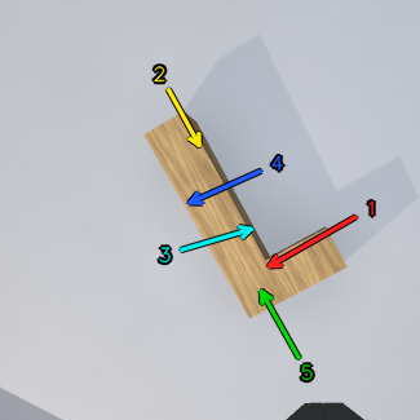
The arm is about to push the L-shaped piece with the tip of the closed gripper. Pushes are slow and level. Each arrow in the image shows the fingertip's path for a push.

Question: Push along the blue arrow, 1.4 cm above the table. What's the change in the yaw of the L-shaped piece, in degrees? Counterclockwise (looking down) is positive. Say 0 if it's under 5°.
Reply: 33

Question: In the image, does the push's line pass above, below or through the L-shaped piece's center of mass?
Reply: Above it

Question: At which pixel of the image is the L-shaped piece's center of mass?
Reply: [244, 231]

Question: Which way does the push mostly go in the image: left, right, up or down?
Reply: left

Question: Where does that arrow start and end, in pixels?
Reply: From [260, 171] to [190, 202]
